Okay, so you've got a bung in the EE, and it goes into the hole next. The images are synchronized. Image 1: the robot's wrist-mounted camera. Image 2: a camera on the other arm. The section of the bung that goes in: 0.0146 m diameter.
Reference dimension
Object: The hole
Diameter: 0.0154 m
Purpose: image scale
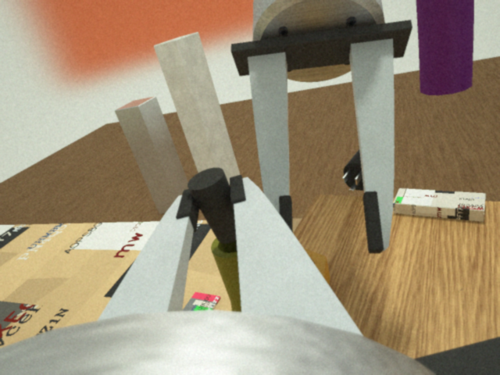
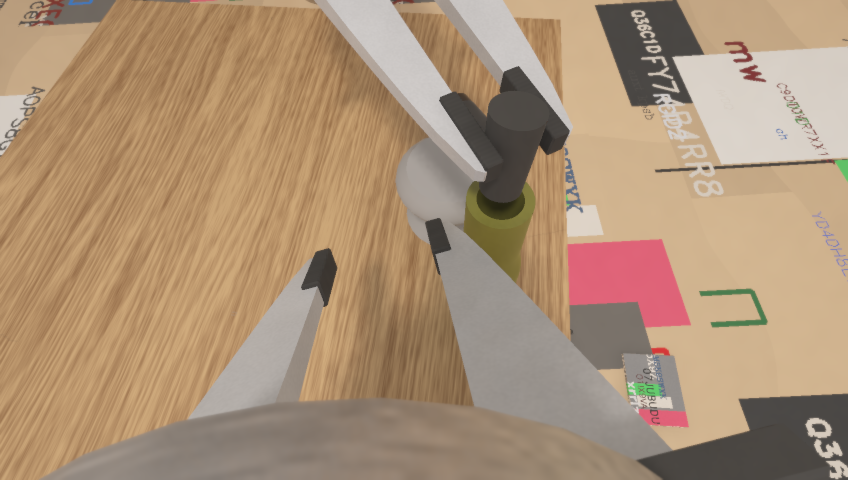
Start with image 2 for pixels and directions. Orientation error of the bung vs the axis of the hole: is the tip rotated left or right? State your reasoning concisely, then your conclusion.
Tip at (500, 185)
20 mm back along its center line: (512, 136)
If it were straight, that would be at (508, 141)
The difference has a component of 2.2 px right
At about 3.75 px/mm, that's 2.2 / 3.75 = 0.6 mm
Its top leans asin(0.6 / 20) = 2° that way, so its tip points left
Answer: left
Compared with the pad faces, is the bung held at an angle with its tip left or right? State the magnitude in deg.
left, 5 degrees
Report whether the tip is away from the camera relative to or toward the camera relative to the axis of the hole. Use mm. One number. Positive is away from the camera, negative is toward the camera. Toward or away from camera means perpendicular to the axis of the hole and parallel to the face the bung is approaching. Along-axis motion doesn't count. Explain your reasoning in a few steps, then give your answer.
Image 2: tip at (500, 185), hole at (500, 199)
Image 1: tip at (231, 232), hole at (234, 241)
Let g be the gap along the axis, d the offset away from image 2's camera, and s the offset to the right in image 2
s ≈ -0.8 mm
In image 2 it looks 4.0 mm out along the axis: 0.57 g + 0.82 d = 4.0
In image 1 it looks 4.1 mm out along the axis: 0.83 g - 0.38 d + 0.42 s = 4.1
Solving: g = 5.7 mm, d = 0.9 mm
Answer: +0.9
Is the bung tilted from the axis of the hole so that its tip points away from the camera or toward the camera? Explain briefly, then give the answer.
Tip at (500, 185)
20 mm back along its center line: (512, 136)
If it were straight, that would be at (508, 141)
The difference has a component of 5.9 px away from the camera
At about 2.84 px/mm, that's 5.9 / 2.84 = 2.1 mm
Its top leans asin(2.1 / 20) = 6° that way, so its tip points toward the camera
Answer: toward
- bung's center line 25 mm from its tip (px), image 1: (209, 186)
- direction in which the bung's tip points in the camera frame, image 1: [0.33, 0.81, 0.49]
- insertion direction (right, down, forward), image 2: [0.04, 0.48, 0.87]
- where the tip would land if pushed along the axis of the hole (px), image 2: (498, 196)
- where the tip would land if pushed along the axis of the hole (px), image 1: (234, 243)
